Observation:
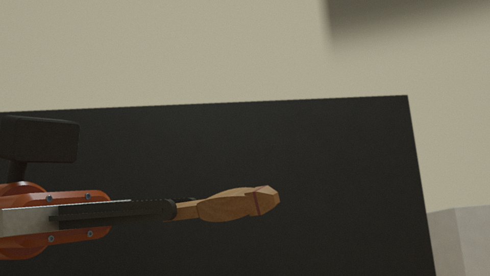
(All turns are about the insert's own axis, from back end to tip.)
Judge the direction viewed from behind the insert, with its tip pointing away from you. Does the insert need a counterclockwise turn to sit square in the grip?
Yes
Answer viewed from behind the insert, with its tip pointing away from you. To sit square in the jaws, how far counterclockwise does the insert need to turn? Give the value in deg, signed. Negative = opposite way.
12.8
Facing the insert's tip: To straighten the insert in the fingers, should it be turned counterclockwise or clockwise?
Clockwise
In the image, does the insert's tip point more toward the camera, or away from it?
Toward
